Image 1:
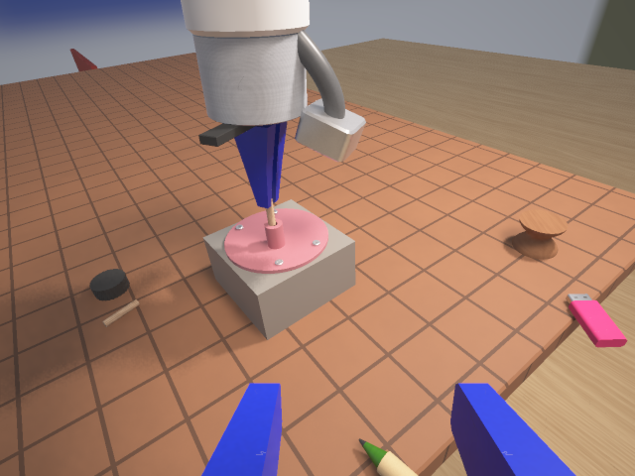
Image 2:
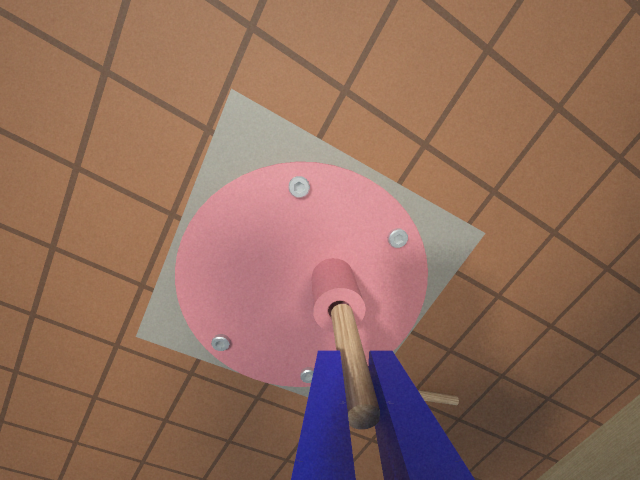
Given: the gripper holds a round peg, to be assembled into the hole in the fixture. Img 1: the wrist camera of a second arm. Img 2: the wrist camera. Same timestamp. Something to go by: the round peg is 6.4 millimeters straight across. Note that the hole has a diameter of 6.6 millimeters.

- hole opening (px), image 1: (273, 223)
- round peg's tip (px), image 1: (272, 223)
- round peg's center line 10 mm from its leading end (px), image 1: (270, 213)
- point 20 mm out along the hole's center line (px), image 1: (269, 203)
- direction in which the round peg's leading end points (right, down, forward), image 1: [0.06, 0.81, 0.58]
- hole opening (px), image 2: (339, 311)
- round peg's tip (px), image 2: (342, 313)
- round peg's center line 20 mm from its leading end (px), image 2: (353, 366)
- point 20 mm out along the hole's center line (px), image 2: (350, 363)
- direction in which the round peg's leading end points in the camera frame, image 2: [-0.05, -0.34, 0.94]
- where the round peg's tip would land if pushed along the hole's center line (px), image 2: (341, 312)
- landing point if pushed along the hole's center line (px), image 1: (272, 224)
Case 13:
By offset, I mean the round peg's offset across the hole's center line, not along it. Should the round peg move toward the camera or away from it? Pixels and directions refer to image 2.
toward
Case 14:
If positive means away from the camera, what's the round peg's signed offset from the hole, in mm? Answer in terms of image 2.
+0.8 mm
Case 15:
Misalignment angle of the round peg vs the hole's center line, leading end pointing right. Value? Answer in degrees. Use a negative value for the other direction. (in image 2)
0.2
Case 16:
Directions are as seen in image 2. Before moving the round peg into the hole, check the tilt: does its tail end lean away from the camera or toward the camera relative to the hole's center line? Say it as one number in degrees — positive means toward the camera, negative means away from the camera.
-0.1
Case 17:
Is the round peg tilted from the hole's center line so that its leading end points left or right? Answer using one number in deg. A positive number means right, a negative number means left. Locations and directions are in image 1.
0.0
